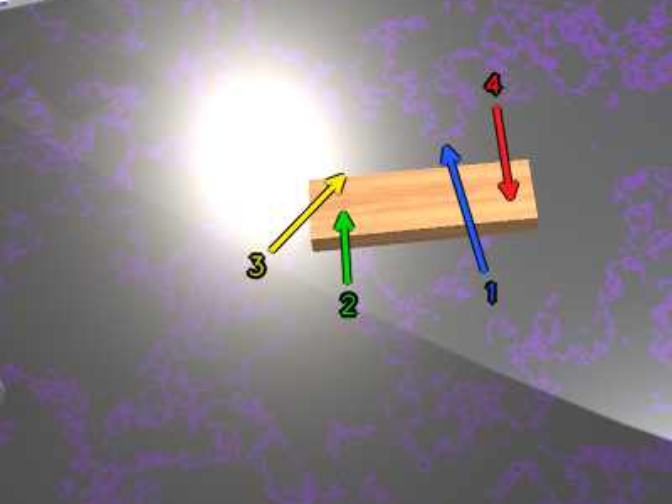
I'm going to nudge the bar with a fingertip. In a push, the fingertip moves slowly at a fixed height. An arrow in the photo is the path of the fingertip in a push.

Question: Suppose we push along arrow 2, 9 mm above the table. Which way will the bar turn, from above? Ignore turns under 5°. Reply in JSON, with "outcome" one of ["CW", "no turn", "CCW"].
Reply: {"outcome": "CW"}
